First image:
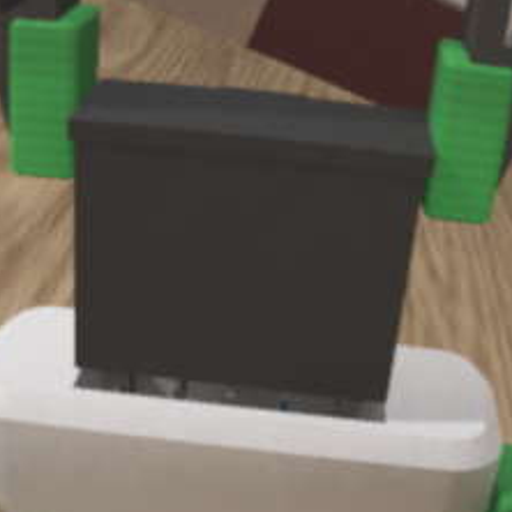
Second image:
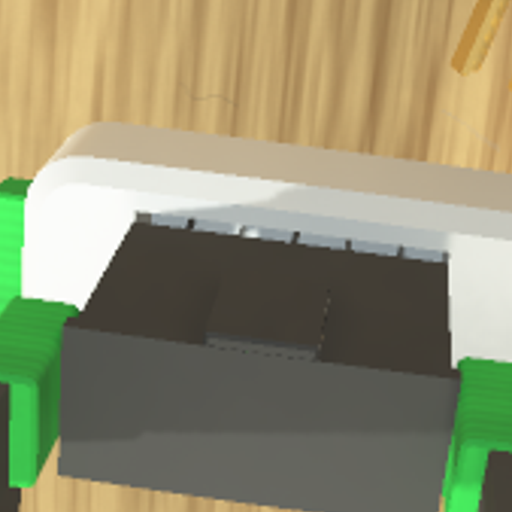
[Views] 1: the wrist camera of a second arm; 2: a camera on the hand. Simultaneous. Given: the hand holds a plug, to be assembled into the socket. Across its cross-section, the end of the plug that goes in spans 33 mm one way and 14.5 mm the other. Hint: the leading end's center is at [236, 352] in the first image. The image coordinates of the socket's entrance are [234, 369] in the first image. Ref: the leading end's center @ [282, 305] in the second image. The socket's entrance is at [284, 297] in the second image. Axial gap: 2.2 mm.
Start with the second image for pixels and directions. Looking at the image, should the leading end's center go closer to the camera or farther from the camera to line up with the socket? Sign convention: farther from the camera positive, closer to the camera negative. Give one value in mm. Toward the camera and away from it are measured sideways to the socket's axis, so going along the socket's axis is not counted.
0.0

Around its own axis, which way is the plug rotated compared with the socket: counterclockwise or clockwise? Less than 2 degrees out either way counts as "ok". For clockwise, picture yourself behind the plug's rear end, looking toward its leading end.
ok
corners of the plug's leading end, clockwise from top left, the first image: [103, 306], [383, 337], [386, 405], [74, 369]
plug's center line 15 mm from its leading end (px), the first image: [246, 227]
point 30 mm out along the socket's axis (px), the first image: [257, 109]
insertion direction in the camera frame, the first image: [-0.10, 0.85, 0.51]
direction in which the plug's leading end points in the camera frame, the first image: [-0.10, 0.85, 0.51]
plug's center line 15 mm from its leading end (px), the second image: [267, 367]
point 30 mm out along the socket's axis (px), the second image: [251, 432]
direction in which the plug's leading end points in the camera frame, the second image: [0.05, -0.37, 0.93]
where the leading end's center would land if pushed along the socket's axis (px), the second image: [284, 297]
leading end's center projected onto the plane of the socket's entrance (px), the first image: [234, 369]
